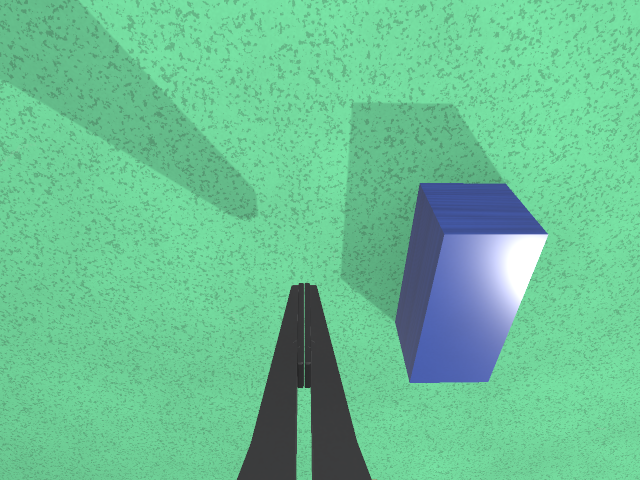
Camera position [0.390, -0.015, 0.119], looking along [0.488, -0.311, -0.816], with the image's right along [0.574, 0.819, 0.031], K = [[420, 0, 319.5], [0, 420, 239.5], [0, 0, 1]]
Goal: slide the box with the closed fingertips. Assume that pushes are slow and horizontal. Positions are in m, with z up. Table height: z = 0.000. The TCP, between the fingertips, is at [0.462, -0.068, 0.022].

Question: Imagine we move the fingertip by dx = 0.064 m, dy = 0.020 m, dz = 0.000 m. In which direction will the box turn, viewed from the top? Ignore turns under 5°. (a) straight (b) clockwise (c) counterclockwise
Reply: c

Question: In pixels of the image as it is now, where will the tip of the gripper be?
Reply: [449, 374]

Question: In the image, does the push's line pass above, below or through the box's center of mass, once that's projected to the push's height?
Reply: Below it
